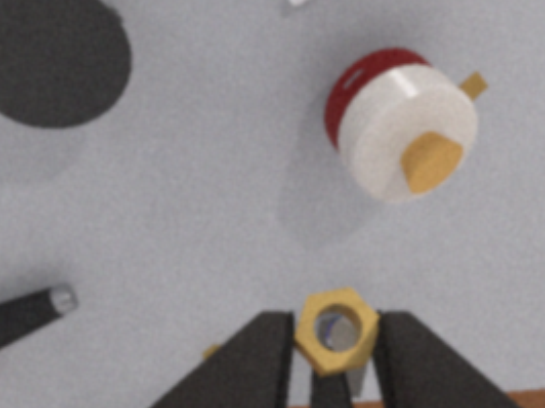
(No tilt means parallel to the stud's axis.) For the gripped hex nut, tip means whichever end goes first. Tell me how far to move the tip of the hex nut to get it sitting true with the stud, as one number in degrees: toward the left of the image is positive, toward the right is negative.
-9.8°
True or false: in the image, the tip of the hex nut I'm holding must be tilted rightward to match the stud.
True
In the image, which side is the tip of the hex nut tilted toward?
Left
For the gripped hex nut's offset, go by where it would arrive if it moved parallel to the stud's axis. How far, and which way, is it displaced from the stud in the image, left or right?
3.7 mm left
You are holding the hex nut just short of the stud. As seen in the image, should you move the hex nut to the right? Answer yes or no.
Yes
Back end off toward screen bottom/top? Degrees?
Toward screen top, 11.3°
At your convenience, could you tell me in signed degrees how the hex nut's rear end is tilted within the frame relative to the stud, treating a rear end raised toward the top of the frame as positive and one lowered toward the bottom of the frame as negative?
+11.3°
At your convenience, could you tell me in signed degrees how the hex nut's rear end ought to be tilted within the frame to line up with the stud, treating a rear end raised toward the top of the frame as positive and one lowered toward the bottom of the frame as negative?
-11.3°
